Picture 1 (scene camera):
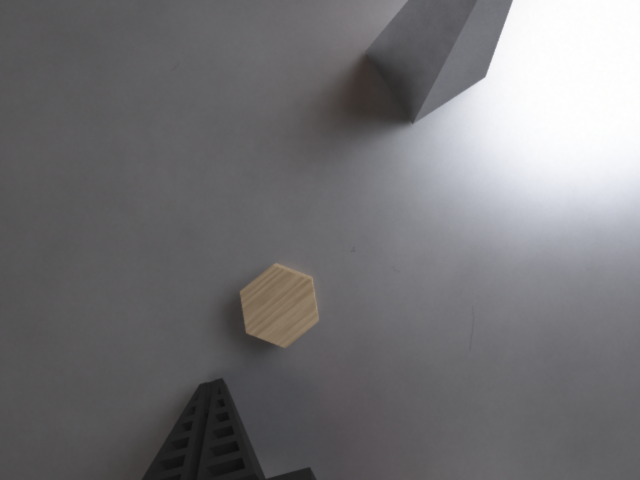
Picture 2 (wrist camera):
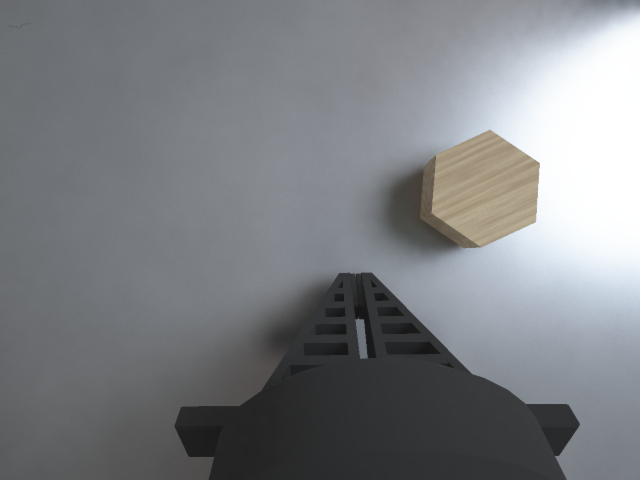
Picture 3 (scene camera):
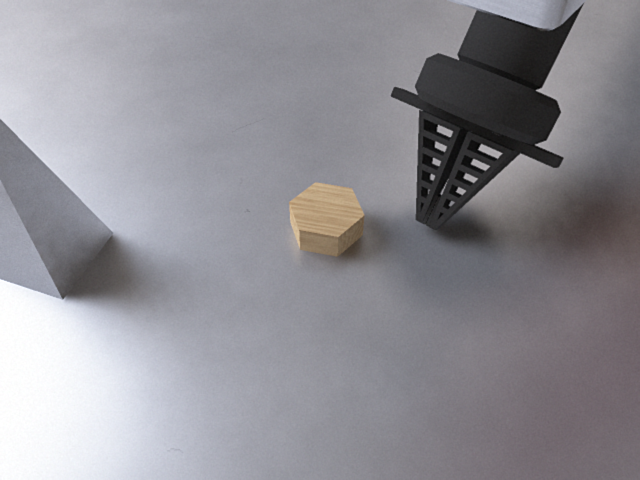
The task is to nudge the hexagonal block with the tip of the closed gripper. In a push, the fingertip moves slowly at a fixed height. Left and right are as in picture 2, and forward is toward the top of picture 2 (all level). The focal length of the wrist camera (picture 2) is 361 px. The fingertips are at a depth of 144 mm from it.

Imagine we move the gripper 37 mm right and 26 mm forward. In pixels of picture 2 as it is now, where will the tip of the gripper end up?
[447, 213]

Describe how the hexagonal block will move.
It slides along with almost no turn.

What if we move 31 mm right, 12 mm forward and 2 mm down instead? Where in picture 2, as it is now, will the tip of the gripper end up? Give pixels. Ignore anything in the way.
[432, 249]

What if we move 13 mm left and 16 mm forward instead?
[323, 239]

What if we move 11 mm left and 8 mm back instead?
[326, 298]
